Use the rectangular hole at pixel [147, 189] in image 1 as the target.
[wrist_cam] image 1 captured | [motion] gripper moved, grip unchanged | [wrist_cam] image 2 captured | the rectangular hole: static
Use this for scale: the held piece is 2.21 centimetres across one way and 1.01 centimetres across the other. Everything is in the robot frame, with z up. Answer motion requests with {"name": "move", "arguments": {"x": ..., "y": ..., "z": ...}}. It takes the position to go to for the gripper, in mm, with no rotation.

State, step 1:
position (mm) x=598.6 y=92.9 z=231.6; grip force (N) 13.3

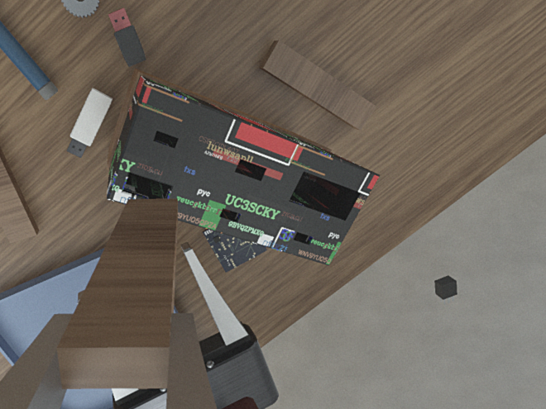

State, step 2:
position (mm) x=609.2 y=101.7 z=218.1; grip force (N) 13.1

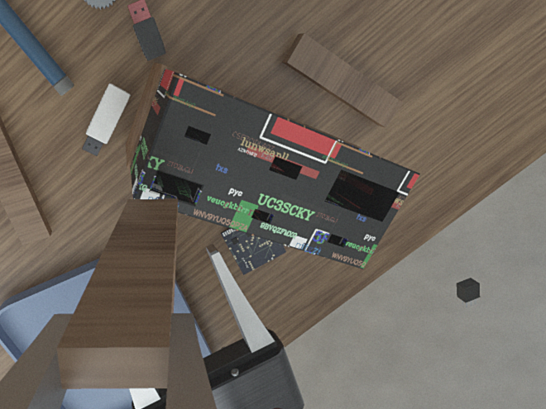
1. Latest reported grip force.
13.1 N

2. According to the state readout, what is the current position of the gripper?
x=609.2 y=101.7 z=218.1

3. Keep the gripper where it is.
{"name": "move", "arguments": {"x": 609.2, "y": 101.7, "z": 218.1}}
